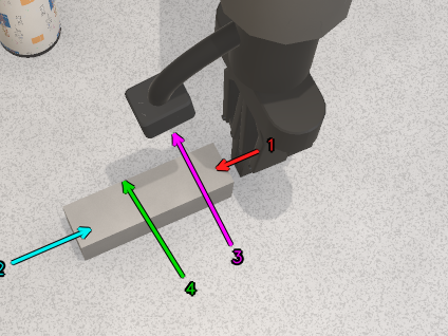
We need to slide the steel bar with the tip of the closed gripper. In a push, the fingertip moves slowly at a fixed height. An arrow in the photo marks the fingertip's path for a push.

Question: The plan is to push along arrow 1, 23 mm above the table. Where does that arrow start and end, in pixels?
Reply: From [257, 151] to [218, 168]

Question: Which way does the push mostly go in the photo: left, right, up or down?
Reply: left

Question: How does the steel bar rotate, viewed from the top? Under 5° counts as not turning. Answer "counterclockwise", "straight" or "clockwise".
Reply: straight
